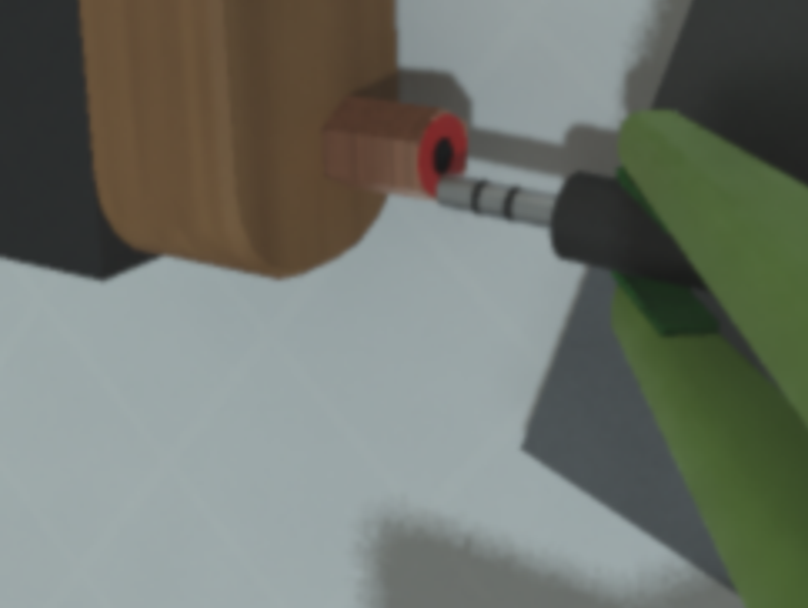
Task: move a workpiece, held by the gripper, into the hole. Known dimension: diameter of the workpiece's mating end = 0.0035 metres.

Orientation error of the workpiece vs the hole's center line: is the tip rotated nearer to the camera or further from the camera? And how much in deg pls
nearer, 3.5°
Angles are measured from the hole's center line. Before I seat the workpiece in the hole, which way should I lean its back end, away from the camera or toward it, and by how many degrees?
Toward the camera, by 3.5 degrees.
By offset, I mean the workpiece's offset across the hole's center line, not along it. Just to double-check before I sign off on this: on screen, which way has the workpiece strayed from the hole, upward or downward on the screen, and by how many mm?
Downward, 3 mm
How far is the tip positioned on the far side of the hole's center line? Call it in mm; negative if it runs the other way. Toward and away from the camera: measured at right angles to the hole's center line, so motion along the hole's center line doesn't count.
-2
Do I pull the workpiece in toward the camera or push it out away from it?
Push it out away from the camera, 2 mm.
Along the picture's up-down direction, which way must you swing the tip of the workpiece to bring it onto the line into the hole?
Downward
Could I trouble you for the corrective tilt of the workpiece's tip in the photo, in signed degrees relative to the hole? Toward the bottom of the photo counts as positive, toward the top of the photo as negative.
+2.1°
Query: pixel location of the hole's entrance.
(442, 155)
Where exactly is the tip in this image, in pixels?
(441, 189)
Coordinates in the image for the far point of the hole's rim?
(453, 157)
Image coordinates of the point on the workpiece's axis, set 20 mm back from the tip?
(632, 227)
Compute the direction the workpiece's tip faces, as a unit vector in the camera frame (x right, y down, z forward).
[-0.72, -0.19, 0.67]
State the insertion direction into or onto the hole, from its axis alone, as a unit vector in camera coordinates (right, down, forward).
[-0.68, -0.15, 0.71]
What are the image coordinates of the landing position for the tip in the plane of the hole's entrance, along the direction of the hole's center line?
(425, 186)
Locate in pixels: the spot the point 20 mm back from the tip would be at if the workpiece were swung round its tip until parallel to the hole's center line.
(627, 219)
